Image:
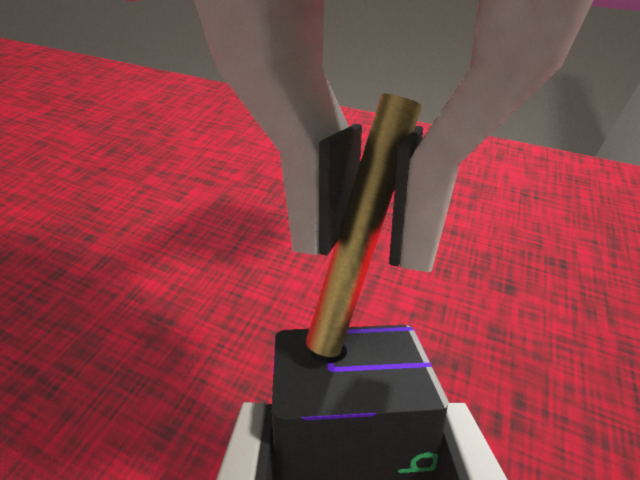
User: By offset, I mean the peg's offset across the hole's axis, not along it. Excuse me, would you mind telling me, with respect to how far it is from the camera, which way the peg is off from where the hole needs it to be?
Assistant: Too near the camera
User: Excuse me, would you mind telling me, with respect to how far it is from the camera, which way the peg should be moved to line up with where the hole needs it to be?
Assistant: Farther from the camera
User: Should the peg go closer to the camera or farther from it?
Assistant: Farther
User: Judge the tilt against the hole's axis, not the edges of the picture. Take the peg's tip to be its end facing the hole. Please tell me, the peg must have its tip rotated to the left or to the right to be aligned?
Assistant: To the right.
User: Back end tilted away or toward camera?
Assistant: away
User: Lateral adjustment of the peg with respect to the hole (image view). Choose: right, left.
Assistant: Right
